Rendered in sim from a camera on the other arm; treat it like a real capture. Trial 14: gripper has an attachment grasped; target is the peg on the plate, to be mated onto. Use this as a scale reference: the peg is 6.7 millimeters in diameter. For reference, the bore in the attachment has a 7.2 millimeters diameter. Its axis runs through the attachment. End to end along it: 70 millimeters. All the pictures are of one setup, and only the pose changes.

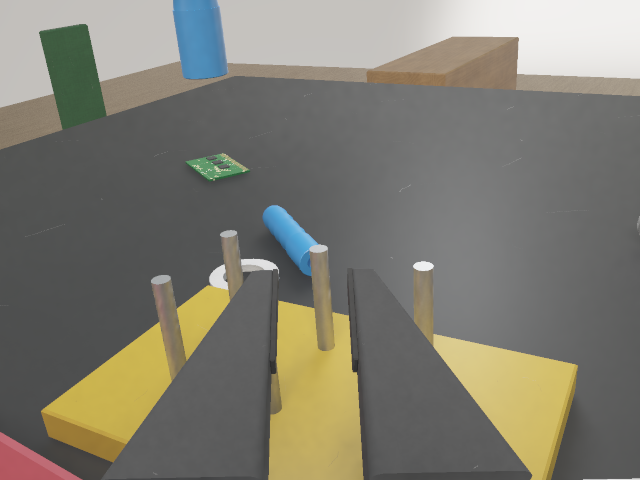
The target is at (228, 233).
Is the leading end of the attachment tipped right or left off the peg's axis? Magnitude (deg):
0°

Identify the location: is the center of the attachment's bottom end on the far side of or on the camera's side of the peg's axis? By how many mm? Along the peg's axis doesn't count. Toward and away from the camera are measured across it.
0.0 mm

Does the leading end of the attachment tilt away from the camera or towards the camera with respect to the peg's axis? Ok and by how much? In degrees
0°

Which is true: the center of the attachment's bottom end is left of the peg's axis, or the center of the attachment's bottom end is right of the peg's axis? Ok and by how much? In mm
0.0 mm

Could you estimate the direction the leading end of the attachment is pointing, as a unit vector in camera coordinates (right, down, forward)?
[0.07, 0.91, 0.42]

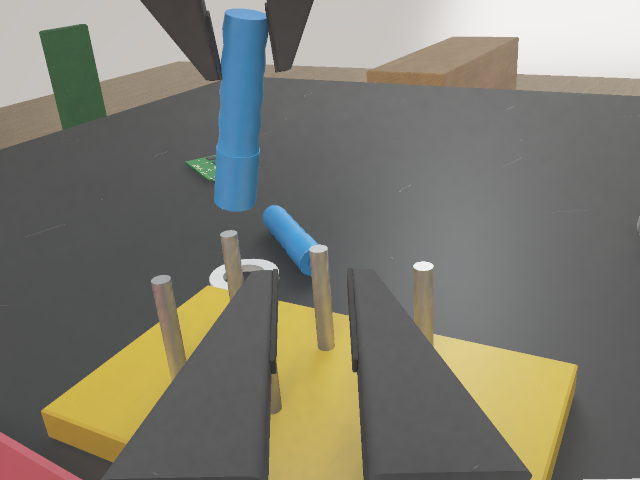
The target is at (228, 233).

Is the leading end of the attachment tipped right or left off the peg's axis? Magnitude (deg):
left, 10°

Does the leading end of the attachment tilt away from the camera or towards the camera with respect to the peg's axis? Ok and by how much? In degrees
away, 9°

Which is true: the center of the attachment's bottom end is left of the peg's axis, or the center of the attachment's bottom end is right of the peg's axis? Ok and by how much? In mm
right, 4.1 mm

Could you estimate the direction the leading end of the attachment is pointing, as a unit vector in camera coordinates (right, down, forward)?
[-0.12, 0.84, 0.53]

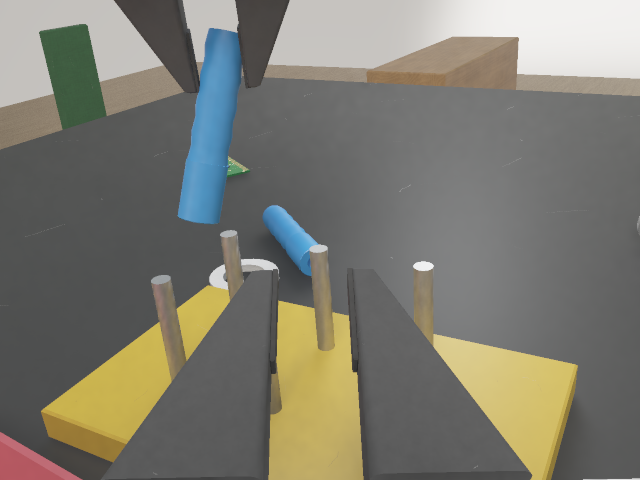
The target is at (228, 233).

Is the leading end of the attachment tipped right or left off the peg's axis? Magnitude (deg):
left, 17°

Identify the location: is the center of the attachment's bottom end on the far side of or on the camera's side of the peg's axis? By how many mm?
camera's side, 0.1 mm

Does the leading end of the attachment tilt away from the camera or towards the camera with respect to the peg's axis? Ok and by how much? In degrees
towards, 12°

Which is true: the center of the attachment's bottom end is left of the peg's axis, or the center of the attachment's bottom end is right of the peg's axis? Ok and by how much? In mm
left, 10.5 mm

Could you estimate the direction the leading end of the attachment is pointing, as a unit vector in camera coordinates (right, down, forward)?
[-0.19, 0.97, 0.17]

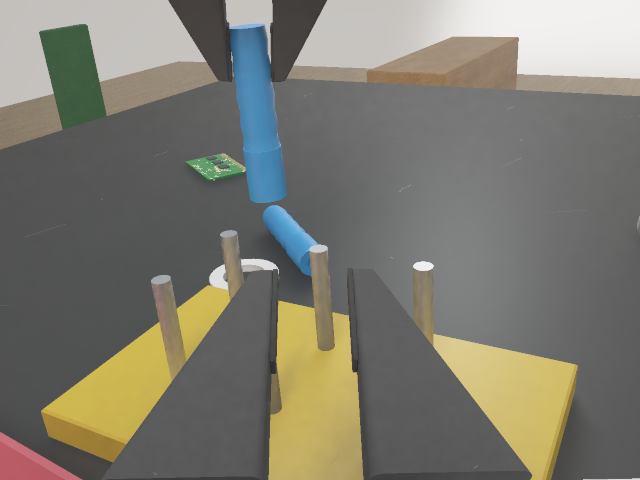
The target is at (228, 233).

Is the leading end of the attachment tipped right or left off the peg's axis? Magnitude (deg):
right, 1°

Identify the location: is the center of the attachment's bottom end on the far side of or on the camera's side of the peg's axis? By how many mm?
far side, 26.6 mm

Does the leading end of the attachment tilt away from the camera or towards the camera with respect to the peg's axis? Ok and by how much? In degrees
0°

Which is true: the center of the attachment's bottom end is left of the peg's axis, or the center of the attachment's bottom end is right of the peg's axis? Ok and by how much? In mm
right, 17.8 mm

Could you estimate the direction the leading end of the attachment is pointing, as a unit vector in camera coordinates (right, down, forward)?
[0.08, 0.90, 0.42]

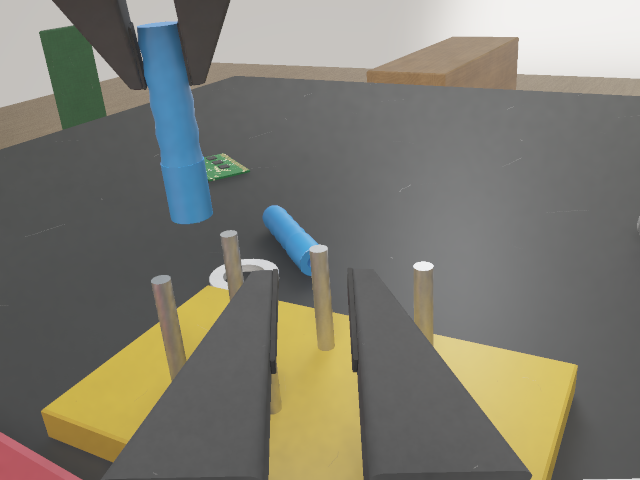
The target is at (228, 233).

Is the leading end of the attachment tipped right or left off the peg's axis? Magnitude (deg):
right, 1°

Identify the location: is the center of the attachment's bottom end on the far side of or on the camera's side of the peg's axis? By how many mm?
camera's side, 0.3 mm

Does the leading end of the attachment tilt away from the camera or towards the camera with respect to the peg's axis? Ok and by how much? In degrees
0°

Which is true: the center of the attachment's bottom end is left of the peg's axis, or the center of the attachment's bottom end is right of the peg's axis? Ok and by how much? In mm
left, 12.6 mm

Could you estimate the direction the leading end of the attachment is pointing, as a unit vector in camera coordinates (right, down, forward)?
[0.08, 0.90, 0.42]

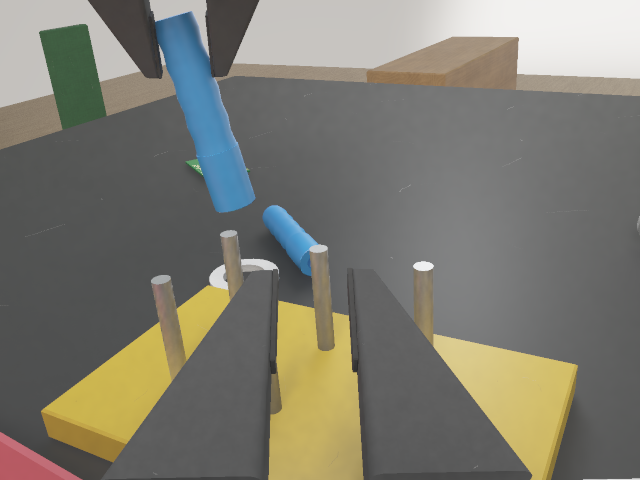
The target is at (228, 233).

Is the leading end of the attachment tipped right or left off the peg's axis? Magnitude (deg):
right, 10°

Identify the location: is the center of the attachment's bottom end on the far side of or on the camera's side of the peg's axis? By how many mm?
camera's side, 1.7 mm

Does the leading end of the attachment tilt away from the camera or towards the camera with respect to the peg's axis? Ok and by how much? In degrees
towards, 3°

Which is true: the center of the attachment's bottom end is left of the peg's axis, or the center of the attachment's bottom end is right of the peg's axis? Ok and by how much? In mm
right, 4.2 mm

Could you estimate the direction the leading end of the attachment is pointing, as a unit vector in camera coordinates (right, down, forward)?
[0.26, 0.89, 0.38]

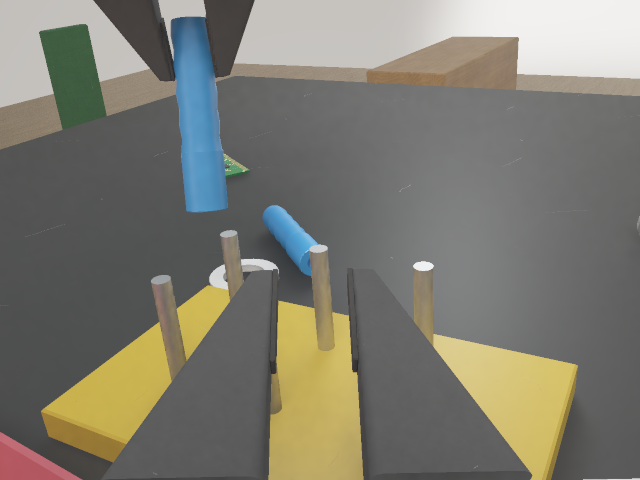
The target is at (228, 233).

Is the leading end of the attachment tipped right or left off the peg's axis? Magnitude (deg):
left, 3°

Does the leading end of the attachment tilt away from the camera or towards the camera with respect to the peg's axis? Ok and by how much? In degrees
towards, 15°

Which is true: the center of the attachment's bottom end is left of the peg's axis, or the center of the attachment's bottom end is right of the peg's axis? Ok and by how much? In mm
left, 6.7 mm

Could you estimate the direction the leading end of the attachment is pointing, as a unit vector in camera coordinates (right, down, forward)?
[0.06, 0.98, 0.16]

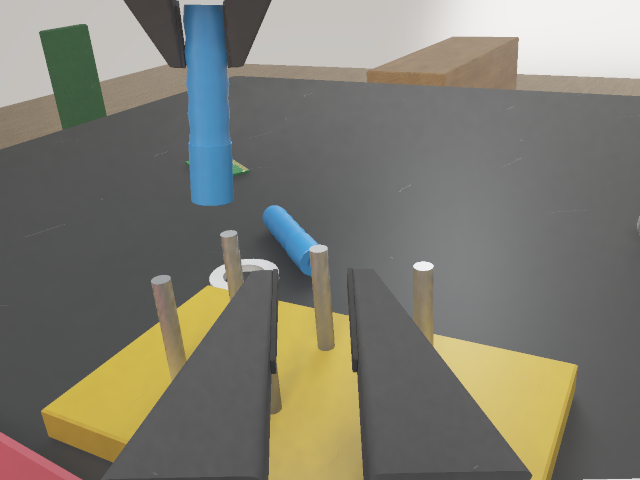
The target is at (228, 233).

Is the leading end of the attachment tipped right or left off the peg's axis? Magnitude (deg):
left, 6°

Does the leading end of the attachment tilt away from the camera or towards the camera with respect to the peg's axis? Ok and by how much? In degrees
towards, 4°

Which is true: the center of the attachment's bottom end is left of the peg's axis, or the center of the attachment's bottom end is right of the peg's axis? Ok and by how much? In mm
left, 4.2 mm

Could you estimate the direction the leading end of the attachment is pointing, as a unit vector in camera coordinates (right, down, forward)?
[-0.02, 0.94, 0.33]
